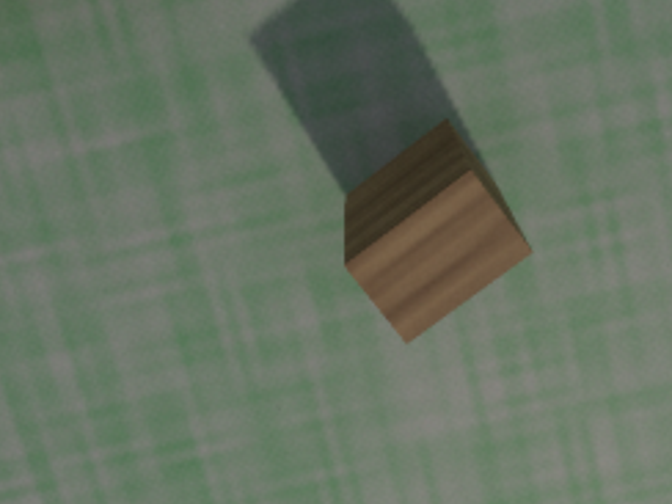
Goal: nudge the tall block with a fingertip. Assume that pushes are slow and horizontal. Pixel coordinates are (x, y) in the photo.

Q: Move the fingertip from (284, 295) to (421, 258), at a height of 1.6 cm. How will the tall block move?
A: It slides, and turns counterclockwise by about 40° (seen from above).
